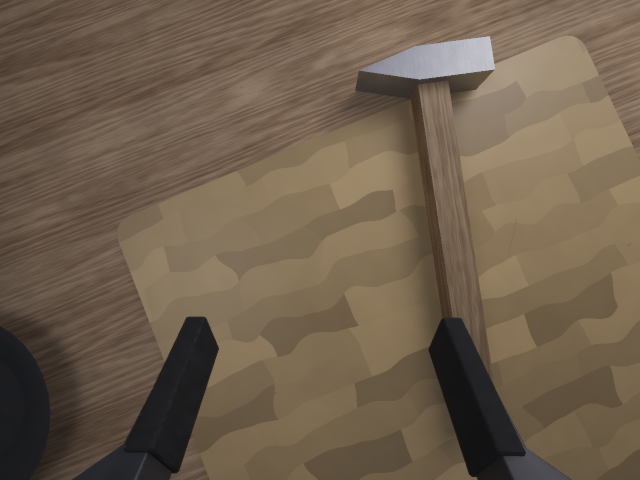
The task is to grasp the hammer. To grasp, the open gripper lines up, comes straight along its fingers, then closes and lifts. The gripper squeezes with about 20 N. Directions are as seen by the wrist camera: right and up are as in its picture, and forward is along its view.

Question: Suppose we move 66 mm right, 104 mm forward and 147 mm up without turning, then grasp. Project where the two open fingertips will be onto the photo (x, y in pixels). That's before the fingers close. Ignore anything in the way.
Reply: (352, 95) and (463, 94)

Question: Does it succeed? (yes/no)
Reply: yes

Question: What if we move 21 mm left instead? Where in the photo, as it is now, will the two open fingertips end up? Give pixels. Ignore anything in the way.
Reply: (159, 333) and (379, 334)

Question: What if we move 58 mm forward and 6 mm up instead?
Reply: (251, 290) and (393, 290)

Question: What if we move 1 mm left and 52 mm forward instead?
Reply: (246, 302) and (393, 303)
